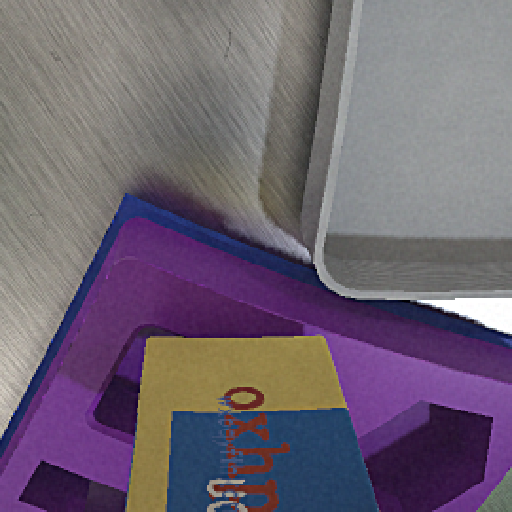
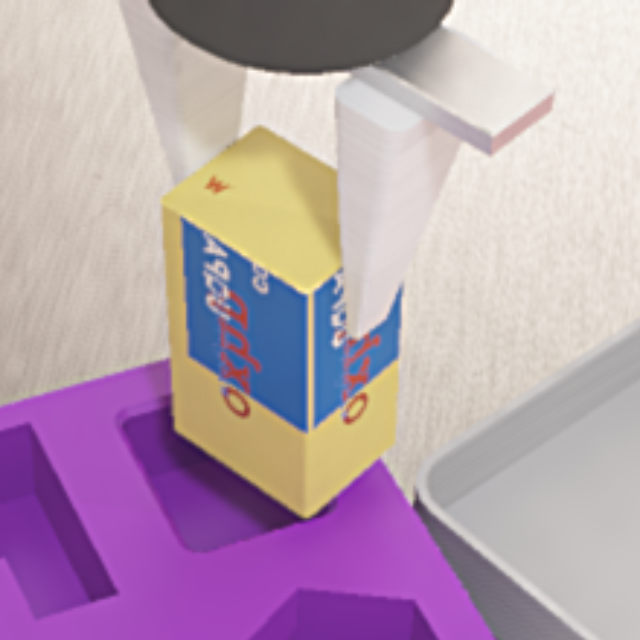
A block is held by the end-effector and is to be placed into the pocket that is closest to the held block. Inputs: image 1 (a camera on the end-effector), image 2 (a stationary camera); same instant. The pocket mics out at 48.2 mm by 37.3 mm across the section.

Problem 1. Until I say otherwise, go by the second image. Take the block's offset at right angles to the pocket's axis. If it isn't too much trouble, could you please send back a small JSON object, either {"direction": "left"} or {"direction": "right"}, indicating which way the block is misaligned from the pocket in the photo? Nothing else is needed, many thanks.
{"direction": "right"}

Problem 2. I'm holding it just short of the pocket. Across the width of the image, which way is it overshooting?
To the right.

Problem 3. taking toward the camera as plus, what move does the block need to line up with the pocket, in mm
+3 mm

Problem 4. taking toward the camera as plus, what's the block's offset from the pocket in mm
-3 mm

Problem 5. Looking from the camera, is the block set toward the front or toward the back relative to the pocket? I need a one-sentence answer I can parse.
It is set toward the back.

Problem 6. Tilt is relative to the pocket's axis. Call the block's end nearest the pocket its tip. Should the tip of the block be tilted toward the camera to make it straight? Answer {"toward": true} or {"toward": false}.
{"toward": true}

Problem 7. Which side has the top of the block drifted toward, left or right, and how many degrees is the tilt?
Left, 2°

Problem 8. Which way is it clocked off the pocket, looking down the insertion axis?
Counterclockwise
